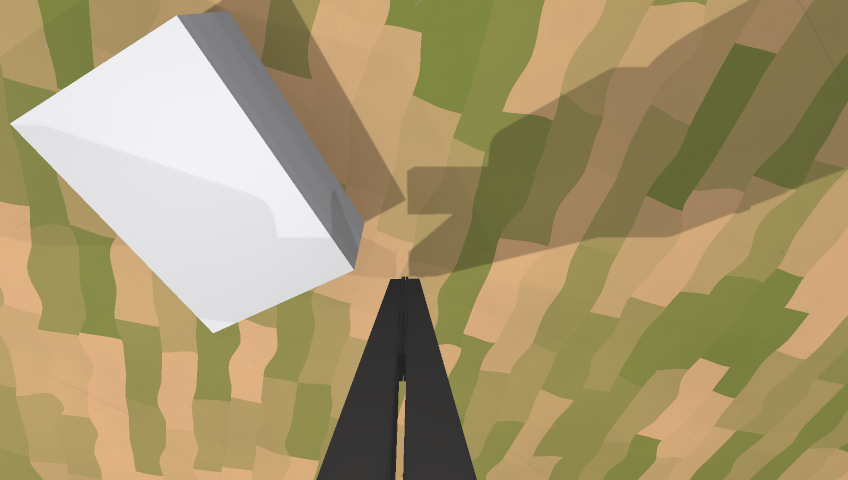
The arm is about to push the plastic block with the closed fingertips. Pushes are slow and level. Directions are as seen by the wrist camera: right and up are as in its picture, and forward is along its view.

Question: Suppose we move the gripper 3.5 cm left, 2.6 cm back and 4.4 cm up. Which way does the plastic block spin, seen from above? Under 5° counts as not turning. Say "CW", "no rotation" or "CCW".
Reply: CCW

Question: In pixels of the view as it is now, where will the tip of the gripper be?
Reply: (289, 156)

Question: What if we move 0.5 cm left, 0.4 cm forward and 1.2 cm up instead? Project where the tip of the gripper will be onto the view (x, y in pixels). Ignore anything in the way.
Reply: (391, 255)

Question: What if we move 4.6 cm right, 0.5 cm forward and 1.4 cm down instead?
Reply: (526, 323)

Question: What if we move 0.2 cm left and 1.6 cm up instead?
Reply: (401, 244)

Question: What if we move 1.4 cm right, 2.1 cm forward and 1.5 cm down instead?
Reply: (440, 318)
